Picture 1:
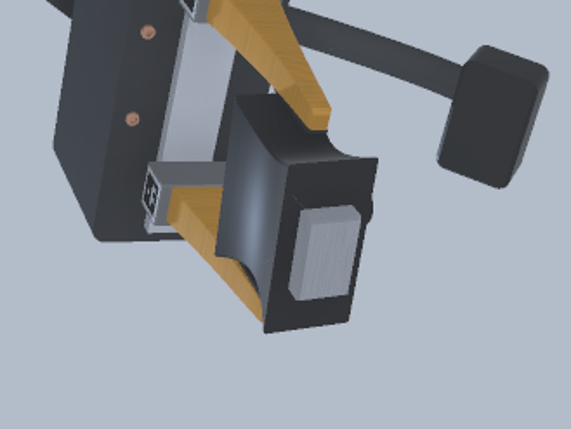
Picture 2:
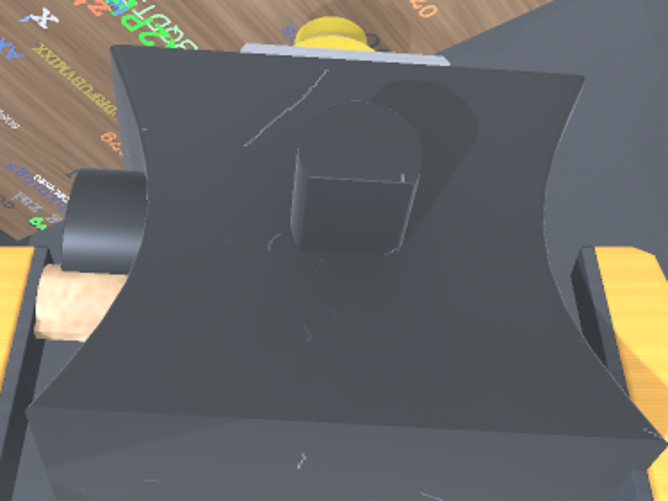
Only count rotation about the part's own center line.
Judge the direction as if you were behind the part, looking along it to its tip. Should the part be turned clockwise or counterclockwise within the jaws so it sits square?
counterclockwise

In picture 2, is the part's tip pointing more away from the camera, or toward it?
away

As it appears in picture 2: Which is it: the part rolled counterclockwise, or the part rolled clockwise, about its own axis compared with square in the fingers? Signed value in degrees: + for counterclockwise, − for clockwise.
-4
